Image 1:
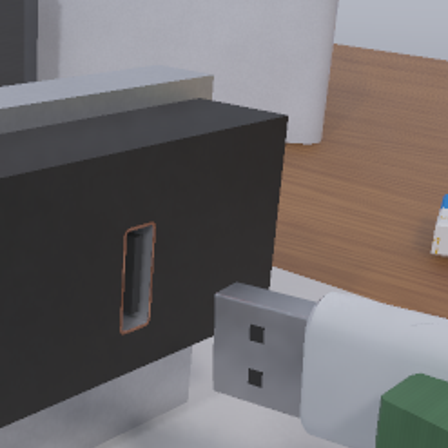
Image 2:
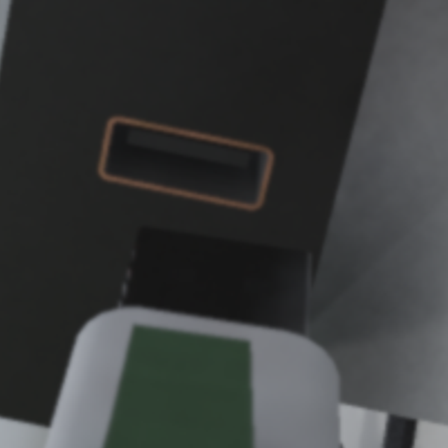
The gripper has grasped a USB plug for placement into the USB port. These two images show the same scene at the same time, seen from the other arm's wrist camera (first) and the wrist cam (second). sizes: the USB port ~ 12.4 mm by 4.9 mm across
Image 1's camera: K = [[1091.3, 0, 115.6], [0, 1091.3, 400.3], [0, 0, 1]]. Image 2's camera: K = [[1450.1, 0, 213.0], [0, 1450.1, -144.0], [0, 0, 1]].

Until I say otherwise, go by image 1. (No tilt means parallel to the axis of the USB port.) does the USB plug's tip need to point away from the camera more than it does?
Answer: yes

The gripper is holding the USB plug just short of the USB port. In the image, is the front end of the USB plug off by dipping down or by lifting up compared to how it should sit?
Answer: down

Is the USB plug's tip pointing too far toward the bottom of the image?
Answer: Yes

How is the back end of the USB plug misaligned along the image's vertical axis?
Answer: Tilted up

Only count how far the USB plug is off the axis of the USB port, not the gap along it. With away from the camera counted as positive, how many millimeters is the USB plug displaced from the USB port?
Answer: 1.5 mm

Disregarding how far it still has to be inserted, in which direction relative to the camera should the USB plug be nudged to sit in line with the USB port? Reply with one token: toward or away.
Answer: toward

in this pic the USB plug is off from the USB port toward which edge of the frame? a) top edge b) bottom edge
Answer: b

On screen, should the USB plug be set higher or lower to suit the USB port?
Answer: higher

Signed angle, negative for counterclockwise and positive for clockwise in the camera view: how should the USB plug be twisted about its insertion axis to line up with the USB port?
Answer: 4°
